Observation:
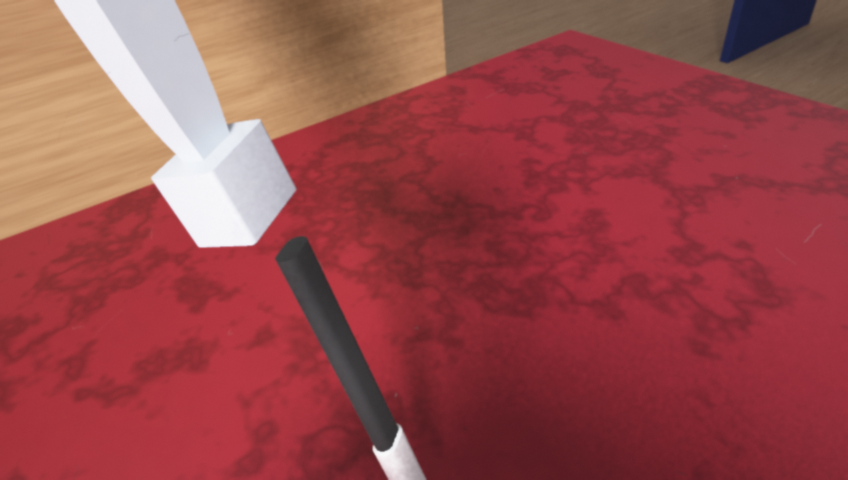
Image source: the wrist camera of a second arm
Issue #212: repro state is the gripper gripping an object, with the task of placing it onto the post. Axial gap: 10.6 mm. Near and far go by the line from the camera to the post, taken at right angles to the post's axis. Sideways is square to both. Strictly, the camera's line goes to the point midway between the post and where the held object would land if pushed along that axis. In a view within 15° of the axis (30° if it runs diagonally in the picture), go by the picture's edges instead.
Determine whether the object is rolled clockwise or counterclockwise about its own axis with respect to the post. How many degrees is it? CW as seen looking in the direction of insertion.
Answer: 0 degrees
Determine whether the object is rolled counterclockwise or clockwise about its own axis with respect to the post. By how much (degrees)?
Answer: 0 degrees
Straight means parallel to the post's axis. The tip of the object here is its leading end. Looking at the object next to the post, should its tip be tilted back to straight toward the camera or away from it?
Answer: Its tip should be tilted back toward the camera.
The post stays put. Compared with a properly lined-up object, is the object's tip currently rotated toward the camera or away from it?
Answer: The tip is rotated 2° away from the camera.
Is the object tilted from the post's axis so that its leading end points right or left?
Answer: Right
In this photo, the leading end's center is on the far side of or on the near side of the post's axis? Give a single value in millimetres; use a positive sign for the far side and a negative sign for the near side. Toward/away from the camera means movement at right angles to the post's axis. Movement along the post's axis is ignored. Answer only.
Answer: -1.2
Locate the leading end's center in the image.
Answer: (249, 217)
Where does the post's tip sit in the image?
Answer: (291, 248)
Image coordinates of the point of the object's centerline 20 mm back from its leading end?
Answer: (193, 124)
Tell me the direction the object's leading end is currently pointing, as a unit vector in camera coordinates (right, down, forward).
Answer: [0.29, 0.76, 0.59]
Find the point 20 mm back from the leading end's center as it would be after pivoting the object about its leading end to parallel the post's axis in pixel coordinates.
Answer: (197, 121)
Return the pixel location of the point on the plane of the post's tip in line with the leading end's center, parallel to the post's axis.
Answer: (272, 261)
